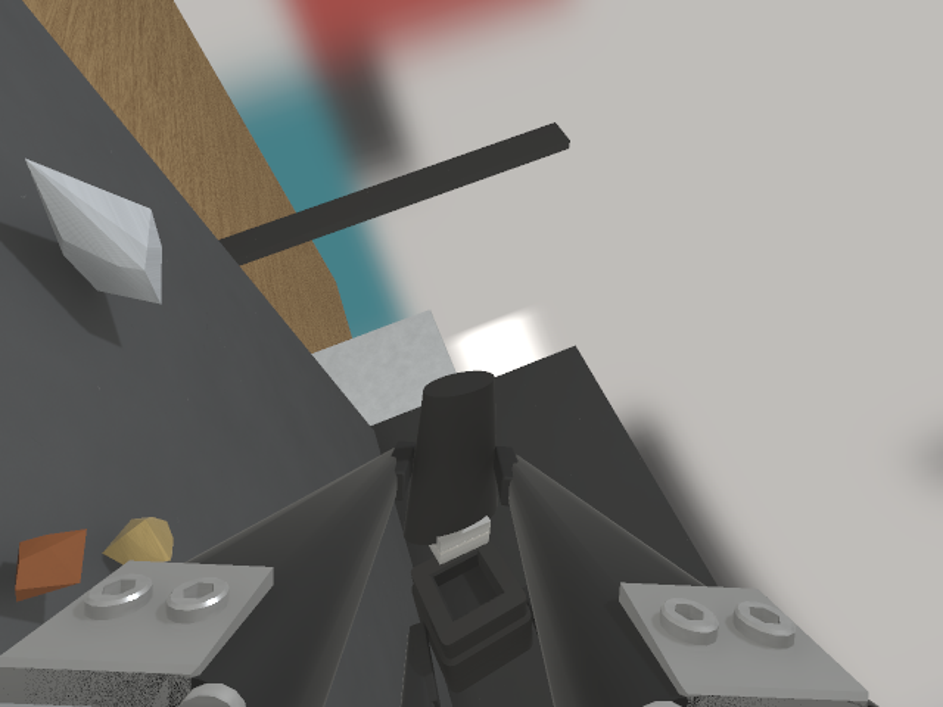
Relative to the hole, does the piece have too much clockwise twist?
No.

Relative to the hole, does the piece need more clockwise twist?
Yes.

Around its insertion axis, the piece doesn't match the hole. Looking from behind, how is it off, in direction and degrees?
Counter-clockwise by 3°

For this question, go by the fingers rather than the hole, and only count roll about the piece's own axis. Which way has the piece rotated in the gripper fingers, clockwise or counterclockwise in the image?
Counterclockwise

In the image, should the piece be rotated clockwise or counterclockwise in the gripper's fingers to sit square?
clockwise

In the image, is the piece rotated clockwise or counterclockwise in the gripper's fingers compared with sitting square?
counterclockwise

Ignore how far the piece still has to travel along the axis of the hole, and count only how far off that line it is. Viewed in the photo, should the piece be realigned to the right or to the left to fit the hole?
Right

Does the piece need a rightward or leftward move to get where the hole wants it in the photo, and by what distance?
Rightward, 2.3 mm

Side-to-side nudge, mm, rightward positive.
2.3 mm

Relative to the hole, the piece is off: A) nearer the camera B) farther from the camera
A

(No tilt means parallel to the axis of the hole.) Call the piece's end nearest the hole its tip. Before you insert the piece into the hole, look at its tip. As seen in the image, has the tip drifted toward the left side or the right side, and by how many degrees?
The left side, 9 degrees
